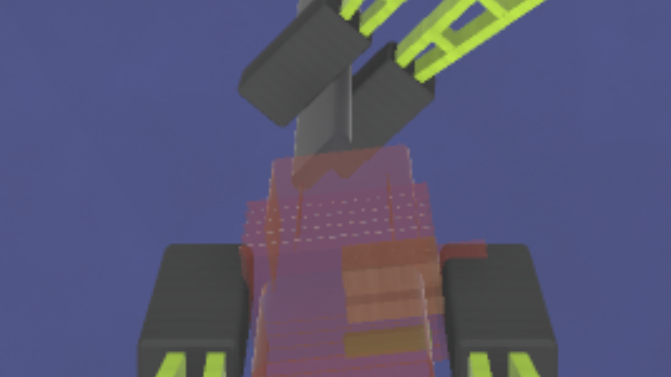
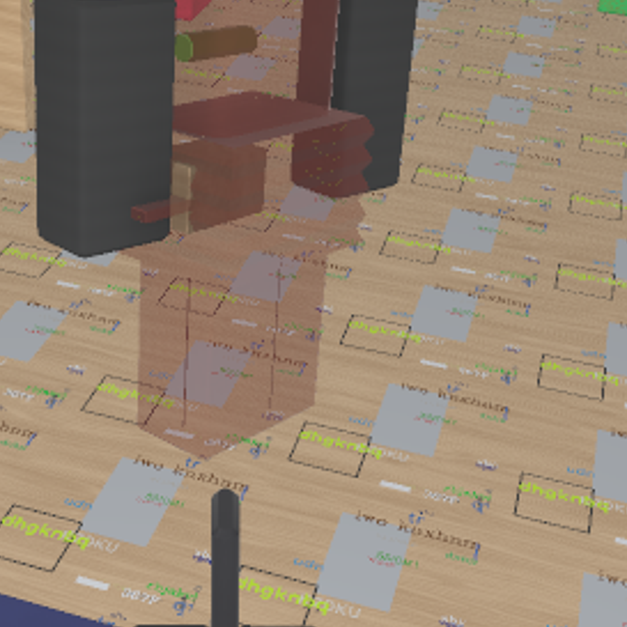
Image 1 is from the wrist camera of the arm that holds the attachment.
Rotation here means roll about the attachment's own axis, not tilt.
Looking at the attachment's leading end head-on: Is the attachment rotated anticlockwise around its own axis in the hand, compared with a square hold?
no
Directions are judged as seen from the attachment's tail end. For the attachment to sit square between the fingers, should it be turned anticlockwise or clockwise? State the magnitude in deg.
7° clockwise
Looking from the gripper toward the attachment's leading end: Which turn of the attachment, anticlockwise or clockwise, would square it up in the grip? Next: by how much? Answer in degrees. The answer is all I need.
7° clockwise
